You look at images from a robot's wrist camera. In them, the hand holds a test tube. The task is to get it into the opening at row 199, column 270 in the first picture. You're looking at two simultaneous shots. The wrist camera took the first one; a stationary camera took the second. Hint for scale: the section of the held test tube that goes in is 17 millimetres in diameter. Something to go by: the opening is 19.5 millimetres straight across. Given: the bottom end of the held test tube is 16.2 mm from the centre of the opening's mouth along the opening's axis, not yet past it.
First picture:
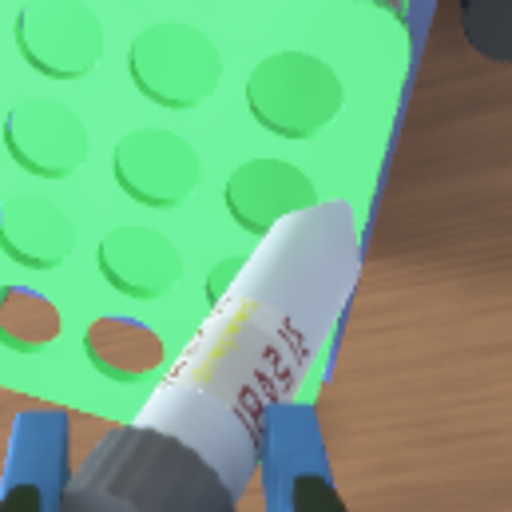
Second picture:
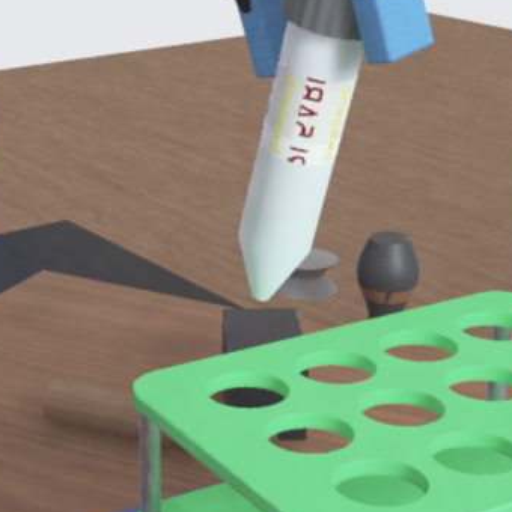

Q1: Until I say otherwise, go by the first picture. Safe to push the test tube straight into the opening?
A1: No. Swing the test tube's back end 15° right and 3° toward the camera, pivoting on its tip. Shift the test tube 14.1 mm left and 12.3 mm away from the camera. Then slide it straight in.
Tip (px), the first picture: (342, 208)
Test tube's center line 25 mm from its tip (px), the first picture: (292, 287)
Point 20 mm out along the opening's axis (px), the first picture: (256, 257)
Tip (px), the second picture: (260, 295)
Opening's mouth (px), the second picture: (336, 367)
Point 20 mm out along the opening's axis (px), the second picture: (339, 288)
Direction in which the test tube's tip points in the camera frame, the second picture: [-0.18, 0.82, 0.54]
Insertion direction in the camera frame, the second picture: [0.00, 0.92, 0.38]
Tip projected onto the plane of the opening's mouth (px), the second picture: (259, 358)
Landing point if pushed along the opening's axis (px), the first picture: (347, 163)

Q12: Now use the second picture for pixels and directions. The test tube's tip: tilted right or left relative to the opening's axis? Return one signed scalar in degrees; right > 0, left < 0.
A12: -11

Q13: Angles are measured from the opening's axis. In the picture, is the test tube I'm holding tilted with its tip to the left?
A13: Yes
